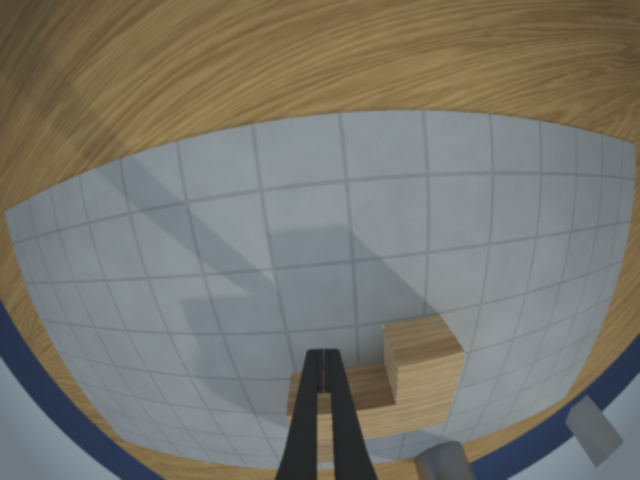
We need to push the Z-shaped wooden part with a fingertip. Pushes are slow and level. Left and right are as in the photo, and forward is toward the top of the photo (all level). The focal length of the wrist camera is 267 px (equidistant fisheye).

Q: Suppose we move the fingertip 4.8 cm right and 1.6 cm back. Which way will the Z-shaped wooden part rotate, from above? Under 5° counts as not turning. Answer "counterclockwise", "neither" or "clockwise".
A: clockwise
